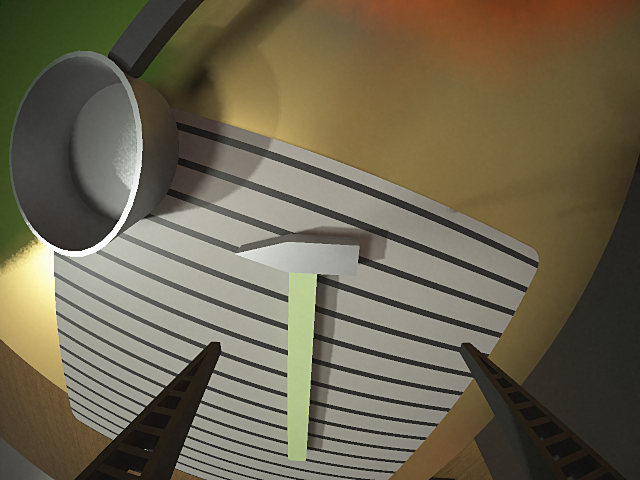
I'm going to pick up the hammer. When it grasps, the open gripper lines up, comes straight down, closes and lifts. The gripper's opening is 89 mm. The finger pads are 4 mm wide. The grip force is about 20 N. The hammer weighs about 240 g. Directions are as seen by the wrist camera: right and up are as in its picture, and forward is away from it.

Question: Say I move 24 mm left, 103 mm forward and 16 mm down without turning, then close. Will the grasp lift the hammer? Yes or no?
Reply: No
